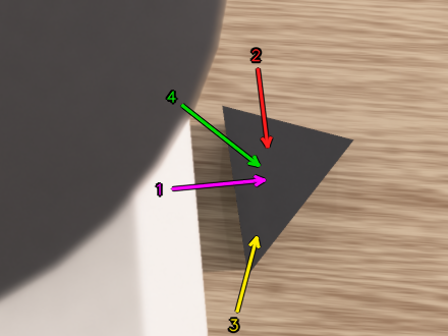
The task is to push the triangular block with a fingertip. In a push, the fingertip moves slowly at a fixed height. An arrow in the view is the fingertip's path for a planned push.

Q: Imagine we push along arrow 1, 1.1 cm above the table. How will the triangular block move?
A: It slides along with almost no turn.
